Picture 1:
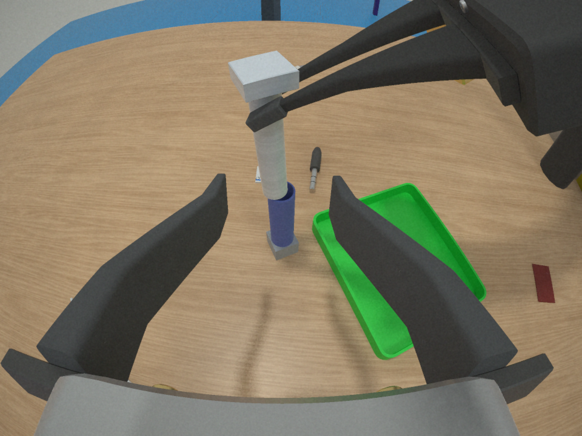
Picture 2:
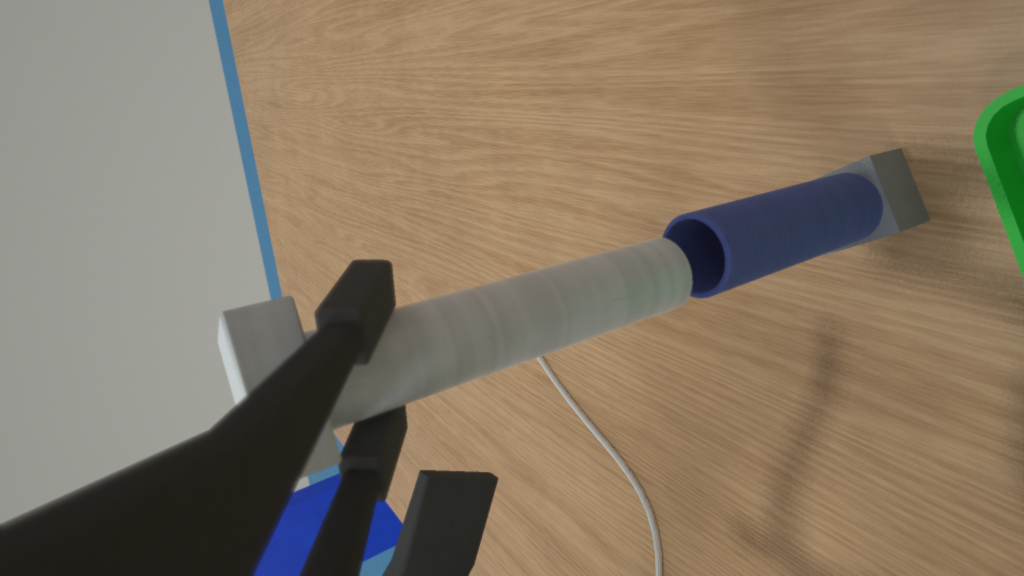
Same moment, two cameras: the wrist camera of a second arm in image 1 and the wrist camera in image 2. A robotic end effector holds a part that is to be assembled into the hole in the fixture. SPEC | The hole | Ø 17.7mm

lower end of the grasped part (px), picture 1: x=275, y=189
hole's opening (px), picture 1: x=281, y=190
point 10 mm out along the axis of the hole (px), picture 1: x=280, y=181
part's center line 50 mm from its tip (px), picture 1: x=268, y=133
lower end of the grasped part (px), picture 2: x=663, y=273
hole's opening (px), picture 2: x=692, y=256
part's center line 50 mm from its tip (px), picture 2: x=476, y=331
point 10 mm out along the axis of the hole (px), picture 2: x=662, y=266
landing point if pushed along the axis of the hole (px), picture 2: x=679, y=268
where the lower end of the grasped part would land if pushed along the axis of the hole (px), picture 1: x=275, y=194
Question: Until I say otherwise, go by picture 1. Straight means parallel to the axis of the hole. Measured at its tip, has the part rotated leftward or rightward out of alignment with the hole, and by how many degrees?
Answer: Rightward, 2°
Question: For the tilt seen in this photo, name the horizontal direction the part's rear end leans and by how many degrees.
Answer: Left, 2°
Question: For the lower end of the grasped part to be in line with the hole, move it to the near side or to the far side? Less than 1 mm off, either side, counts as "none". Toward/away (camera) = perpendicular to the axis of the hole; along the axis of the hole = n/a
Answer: far side
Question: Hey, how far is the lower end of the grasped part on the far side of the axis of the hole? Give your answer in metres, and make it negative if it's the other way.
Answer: -0.0032
